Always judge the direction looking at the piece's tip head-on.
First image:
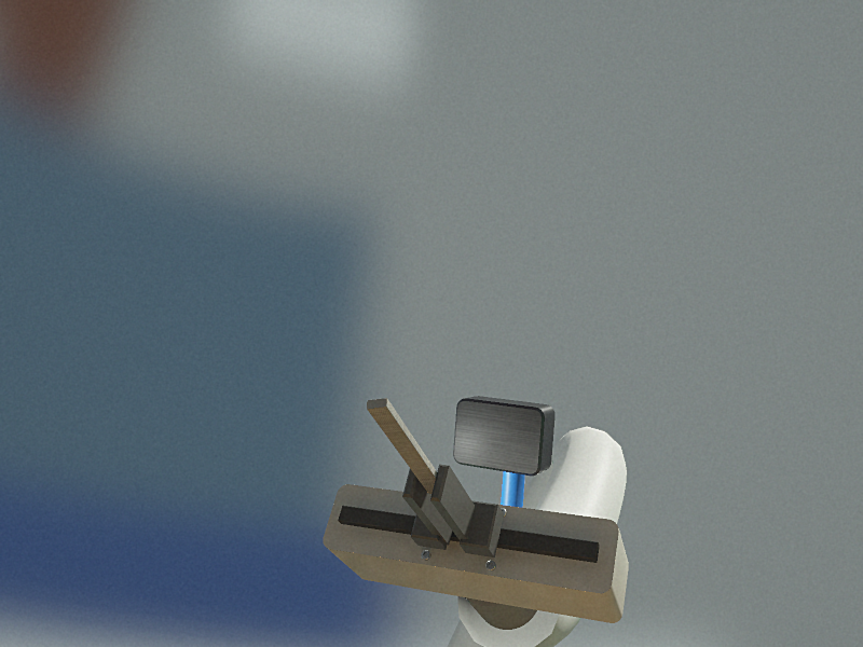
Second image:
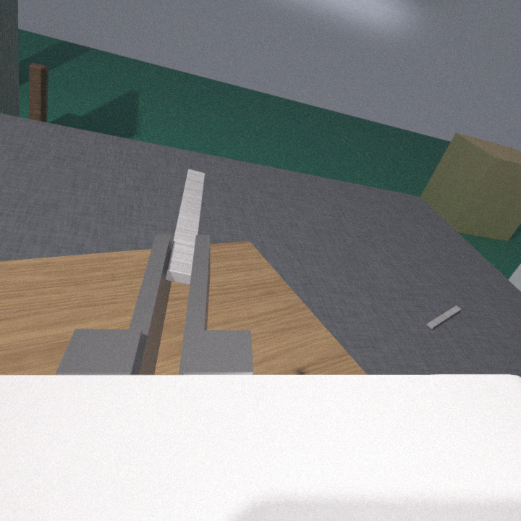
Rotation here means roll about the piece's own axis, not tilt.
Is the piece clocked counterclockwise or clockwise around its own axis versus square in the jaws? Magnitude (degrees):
12.6° counterclockwise
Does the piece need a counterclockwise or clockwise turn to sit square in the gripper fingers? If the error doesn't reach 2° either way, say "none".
Clockwise
